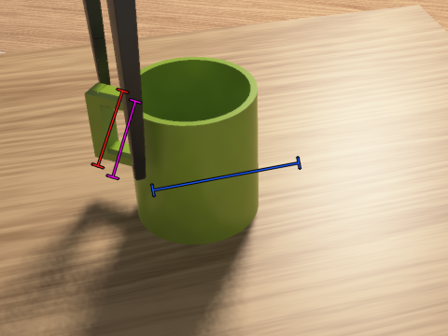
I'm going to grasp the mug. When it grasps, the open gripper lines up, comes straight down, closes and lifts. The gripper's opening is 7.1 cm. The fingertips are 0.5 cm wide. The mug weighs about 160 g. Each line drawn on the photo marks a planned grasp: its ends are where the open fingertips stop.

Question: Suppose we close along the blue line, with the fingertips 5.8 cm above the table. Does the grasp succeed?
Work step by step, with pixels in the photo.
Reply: Open fingertips: (153, 190) and (298, 162)
Way in: clear.
Between the pads: nothing. They close 1.7 cm to the side of it.
Answer: No.
